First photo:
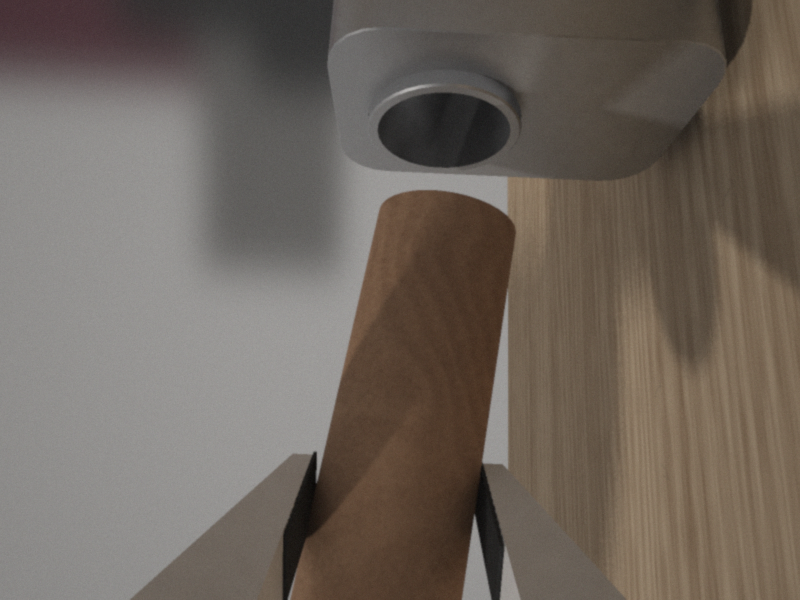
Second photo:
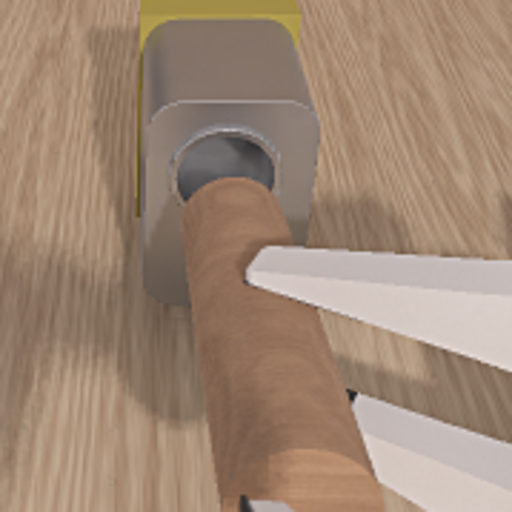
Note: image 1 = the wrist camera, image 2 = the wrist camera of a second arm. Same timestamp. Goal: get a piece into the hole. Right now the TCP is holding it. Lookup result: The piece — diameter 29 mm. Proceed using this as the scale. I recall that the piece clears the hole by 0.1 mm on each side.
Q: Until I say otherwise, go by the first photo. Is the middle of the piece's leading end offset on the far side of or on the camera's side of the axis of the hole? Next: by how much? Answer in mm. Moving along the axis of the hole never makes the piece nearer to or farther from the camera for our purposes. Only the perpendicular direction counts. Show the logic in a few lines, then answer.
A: The first photo: tip at (446, 225), hole at (443, 134)
The second photo: tip at (231, 223), hole at (225, 178)
Let g be the gap along the axis, d the offset away from the first photo's camera, and s the offset to the right in the first photo
s ≈ 1.2 mm
In the first photo it looks 18.5 mm out along the axis: 0.84 g + 0.54 d = 18.5
In the second photo it looks -0.1 mm across the axis (right is positive): -0.99 d - 0.12 s = -0.1
Solving: g = 22.1 mm, d = 0.0 mm
=> 0.0 mm
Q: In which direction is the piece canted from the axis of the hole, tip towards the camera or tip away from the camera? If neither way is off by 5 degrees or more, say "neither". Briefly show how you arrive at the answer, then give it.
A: If it were straight, the piece would be seen about 65° from end-on
It's seen about 64° from end-on
Its back end leans 65 - 64 = 1° towards the camera, so its tip points away from the camera
=> neither
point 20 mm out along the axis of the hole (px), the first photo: (440, 216)
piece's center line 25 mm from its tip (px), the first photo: (425, 338)
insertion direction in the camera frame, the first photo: [0.05, -0.95, 0.30]
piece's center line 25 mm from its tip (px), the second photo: (242, 265)
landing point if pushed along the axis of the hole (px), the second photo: (225, 182)
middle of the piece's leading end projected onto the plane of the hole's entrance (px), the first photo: (449, 134)
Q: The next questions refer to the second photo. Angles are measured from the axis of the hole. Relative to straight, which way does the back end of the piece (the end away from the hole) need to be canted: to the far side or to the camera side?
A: Far side
